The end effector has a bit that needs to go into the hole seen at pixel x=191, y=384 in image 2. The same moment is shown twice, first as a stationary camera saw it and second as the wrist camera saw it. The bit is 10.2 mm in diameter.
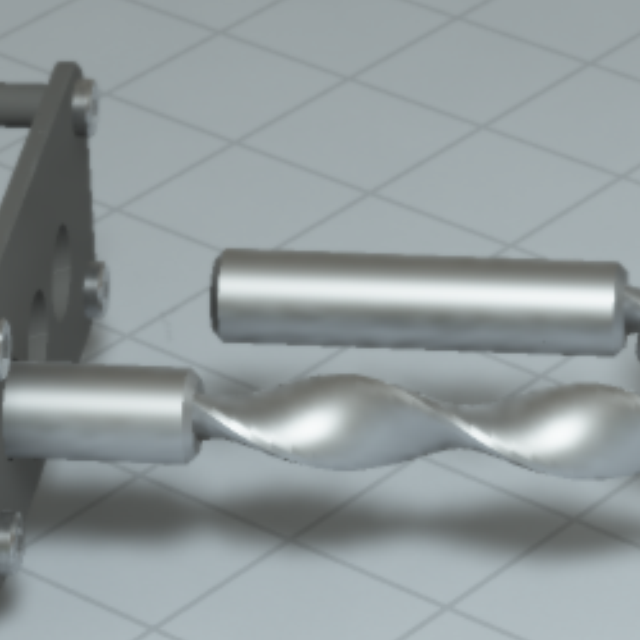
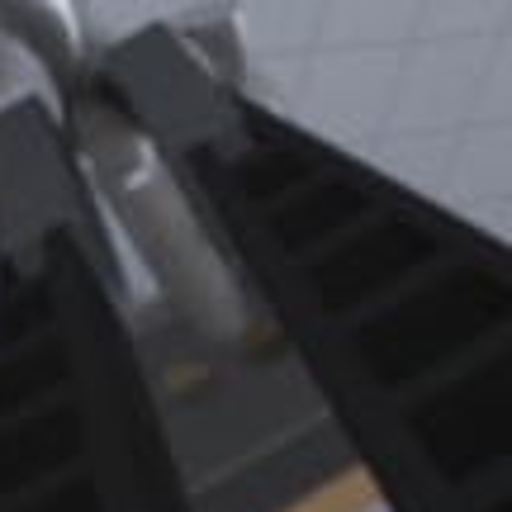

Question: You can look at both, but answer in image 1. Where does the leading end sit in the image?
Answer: (215, 294)
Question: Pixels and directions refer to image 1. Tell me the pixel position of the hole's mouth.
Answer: (61, 273)
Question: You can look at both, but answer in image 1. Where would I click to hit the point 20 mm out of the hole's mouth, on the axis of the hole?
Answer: (241, 280)
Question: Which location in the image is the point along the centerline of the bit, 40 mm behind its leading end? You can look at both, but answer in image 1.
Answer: (586, 308)
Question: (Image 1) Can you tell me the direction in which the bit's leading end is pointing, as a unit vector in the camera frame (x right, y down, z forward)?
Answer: [-1.00, -0.03, 0.09]
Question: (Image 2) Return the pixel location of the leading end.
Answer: (217, 318)
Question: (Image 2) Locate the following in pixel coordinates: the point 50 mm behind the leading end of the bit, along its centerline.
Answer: (105, 131)
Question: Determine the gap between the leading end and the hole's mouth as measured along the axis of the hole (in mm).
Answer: 19 mm
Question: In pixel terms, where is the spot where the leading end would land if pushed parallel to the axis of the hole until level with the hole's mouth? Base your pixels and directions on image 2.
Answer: (248, 370)
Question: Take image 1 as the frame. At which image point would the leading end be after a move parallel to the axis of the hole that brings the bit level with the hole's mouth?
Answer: (43, 288)
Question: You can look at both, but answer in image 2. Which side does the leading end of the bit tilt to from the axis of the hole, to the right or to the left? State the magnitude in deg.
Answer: 0 degrees
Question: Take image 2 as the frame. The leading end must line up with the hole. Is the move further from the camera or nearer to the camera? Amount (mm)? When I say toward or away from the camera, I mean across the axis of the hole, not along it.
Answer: further, 4 mm
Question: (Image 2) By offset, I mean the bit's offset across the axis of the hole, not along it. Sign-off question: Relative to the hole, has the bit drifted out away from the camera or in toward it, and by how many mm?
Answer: In toward the camera, 4 mm
